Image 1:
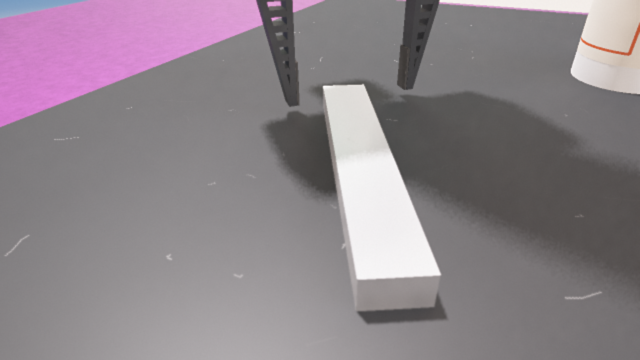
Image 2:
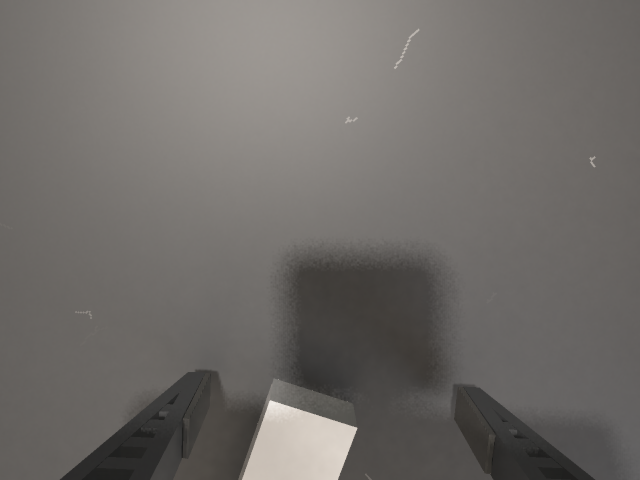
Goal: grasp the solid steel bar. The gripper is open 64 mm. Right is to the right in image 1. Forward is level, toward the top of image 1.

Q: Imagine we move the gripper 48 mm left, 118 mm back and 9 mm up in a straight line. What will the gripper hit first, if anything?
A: The solid steel bar
